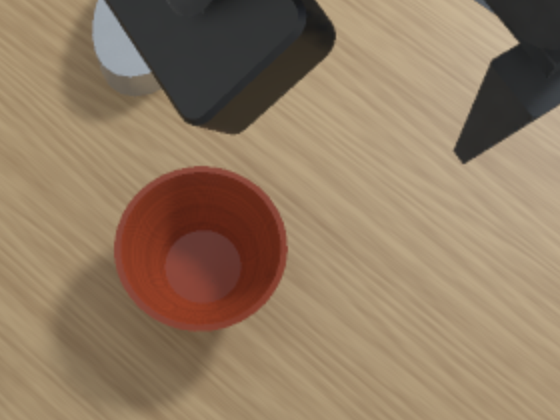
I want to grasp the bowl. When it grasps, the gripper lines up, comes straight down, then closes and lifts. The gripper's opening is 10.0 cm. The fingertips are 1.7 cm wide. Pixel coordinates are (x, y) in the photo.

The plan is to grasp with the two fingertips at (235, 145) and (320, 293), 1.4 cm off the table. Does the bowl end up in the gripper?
No.
